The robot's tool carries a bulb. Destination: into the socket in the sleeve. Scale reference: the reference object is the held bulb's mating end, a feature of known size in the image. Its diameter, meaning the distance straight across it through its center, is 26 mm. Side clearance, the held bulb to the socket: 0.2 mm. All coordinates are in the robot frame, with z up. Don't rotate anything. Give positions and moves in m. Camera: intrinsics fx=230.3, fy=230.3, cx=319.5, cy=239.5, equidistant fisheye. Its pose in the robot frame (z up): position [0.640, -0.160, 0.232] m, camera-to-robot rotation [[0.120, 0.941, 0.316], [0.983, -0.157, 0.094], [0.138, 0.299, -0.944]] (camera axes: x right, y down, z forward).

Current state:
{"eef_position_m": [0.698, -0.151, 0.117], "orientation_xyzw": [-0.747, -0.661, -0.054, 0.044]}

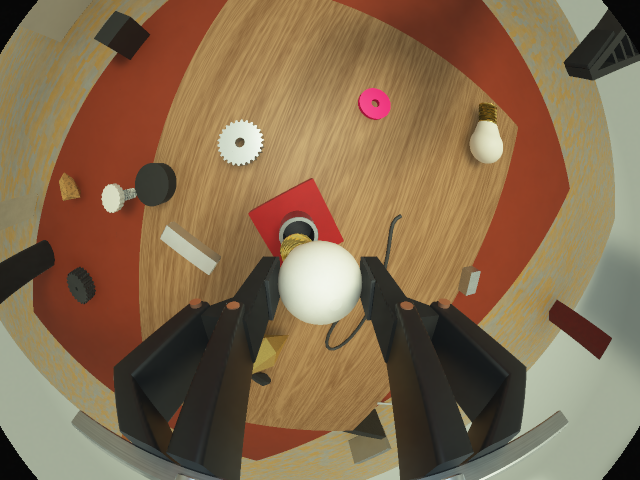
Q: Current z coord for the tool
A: 0.117
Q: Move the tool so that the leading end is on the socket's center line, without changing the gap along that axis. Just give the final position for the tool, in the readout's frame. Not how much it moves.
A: [0.695, -0.148, 0.117]
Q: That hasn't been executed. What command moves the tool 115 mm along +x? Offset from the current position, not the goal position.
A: [0.115, 0.000, 0.000]
